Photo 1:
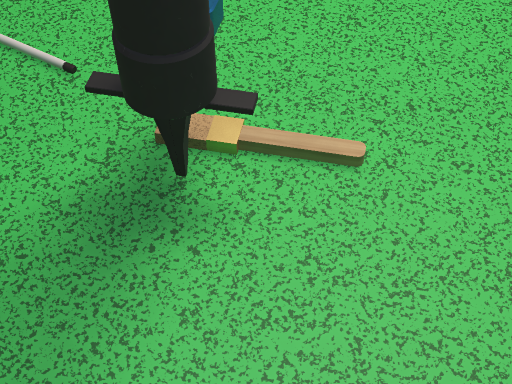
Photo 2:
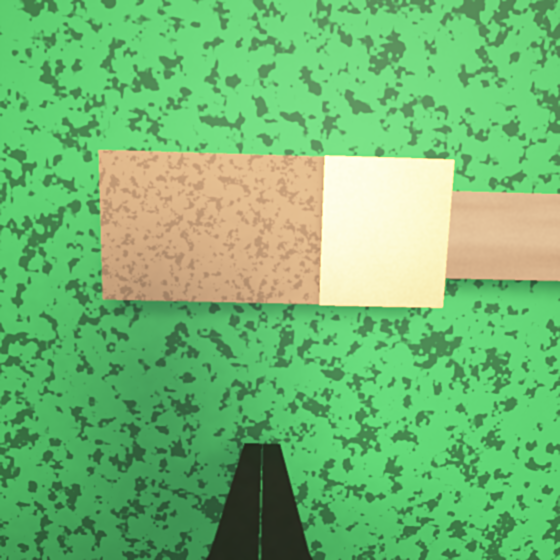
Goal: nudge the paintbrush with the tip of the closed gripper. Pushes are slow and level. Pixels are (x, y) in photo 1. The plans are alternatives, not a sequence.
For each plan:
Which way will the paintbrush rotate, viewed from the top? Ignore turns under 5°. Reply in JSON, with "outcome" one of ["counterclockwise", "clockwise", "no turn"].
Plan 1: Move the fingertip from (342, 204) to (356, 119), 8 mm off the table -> {"outcome": "counterclockwise"}
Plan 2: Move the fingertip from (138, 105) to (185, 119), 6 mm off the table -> {"outcome": "no turn"}
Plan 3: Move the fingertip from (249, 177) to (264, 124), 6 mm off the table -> {"outcome": "counterclockwise"}
